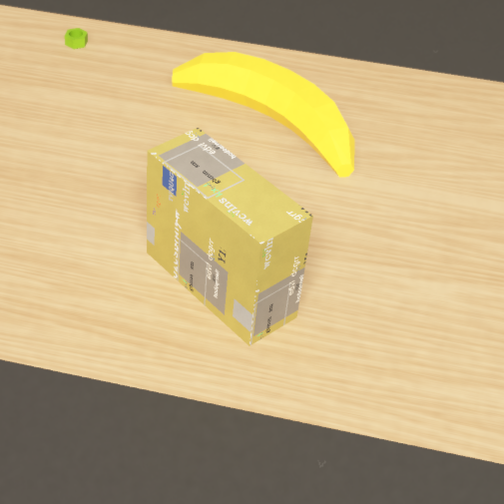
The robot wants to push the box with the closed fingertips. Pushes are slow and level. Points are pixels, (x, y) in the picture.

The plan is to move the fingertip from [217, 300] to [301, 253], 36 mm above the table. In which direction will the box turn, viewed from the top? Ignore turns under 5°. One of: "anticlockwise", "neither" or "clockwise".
anticlockwise

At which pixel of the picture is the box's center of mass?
[223, 235]

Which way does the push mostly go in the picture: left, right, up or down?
right
